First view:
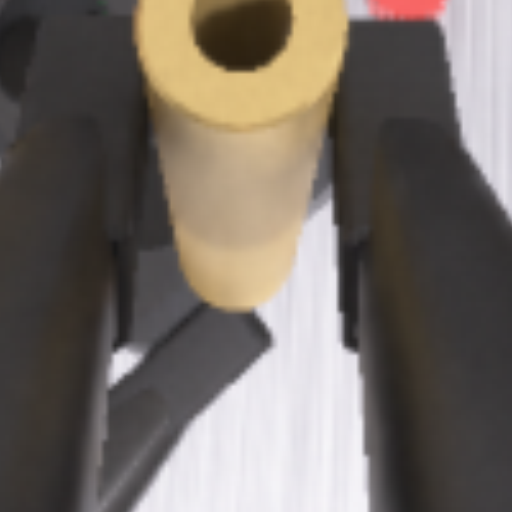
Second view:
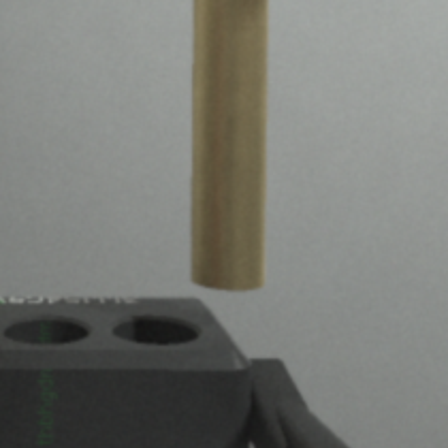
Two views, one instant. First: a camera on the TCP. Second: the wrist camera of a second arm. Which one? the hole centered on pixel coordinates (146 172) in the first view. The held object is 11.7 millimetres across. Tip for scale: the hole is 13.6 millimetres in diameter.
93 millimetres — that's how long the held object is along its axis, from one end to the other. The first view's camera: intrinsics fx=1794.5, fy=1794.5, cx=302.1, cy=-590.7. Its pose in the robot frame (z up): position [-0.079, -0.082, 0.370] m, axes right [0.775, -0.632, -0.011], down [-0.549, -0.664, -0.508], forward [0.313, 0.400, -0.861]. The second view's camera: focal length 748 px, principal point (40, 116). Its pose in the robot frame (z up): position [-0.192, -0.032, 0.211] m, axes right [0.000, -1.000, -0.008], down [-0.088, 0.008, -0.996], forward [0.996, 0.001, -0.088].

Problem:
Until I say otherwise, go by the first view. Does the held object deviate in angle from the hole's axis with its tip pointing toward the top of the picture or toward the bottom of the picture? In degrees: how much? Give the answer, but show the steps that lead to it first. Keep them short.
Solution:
Tip at (237, 244)
50 mm back along its center line: (239, 156)
If it were straight, that would be at (239, 156)
The difference has a component of 0.0 px toward the top of the picture
At about 14.12 px/mm, that's 0.0 / 14.12 = 0.0 mm
Its back end leans asin(0.0 / 50) = 0° that way
So: 0°

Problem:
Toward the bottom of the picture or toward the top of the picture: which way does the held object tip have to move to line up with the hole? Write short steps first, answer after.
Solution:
Tip at (237, 244), hole at (146, 172)
Gap along the axis ≈ 7.0 mm
Pushed straight in, it lands at (237, 254)
Its miss has a component of 80.8 px toward the bottom of the picture
Scale that way ≈ 10.47 px/mm
Offset = 80.8 / 10.47 = 7.7 mm
So: up
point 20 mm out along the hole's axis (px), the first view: (137, 137)
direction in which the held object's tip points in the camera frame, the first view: [-0.03, 0.53, 0.85]
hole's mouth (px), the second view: (154, 329)
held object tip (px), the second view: (227, 281)
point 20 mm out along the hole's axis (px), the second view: (155, 204)
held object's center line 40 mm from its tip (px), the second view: (230, 33)
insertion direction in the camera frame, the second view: [0.00, 1.00, 0.04]
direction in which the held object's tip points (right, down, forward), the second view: [0.00, 1.00, 0.04]
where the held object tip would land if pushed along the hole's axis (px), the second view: (226, 324)

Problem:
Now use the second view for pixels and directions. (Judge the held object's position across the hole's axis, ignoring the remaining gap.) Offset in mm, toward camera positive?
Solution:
-5.0 mm
